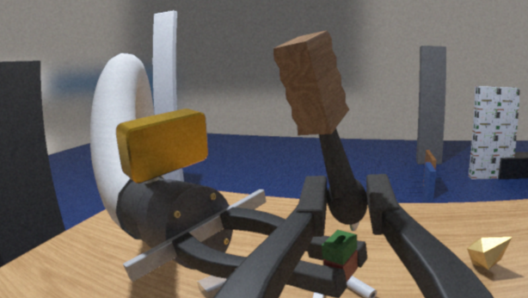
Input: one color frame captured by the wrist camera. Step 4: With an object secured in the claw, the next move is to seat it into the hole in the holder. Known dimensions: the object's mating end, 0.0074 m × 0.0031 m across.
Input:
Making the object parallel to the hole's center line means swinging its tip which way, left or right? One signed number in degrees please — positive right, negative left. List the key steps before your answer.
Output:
Tip at (355, 226)
50 mm back along its center line: (329, 137)
If it were straight, that would be at (353, 127)
The difference has a component of 24.5 px left
At about 2.37 px/mm, that's 24.5 / 2.37 = 10.3 mm
Its tail end leans asin(10.3 / 50) = 12° that way, so its tip points right
So: -12

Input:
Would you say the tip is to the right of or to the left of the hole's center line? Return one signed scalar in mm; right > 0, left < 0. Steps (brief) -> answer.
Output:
Tip at (355, 226), hole at (339, 239)
Gap along the axis ≈ 4.2 mm
Pushed straight in, it lands at (355, 233)
Its miss has a component of 15.5 px right
Scale that way ≈ 2.05 px/mm
Offset = 15.5 / 2.05 = 7.6 mm
So: 7.6

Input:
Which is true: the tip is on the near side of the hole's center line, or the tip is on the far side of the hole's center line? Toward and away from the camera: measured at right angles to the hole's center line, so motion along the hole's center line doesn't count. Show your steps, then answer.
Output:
Tip at (355, 226), hole at (339, 239)
Gap along the axis ≈ 4.2 mm
Pushed straight in, it lands at (355, 233)
Its miss has a component of 6.0 px to the far side
Scale that way ≈ 1.12 px/mm
Offset = 6.0 / 1.12 = 5.4 mm
So: Far side

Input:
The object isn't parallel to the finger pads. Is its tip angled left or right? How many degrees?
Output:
Right, 12 degrees

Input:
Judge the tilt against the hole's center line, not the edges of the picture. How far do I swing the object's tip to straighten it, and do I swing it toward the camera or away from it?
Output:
11°, toward the camera

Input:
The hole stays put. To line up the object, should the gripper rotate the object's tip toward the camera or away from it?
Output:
Rotate the tip 11° toward the camera.
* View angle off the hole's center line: 55 degrees
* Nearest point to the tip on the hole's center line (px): (339, 232)
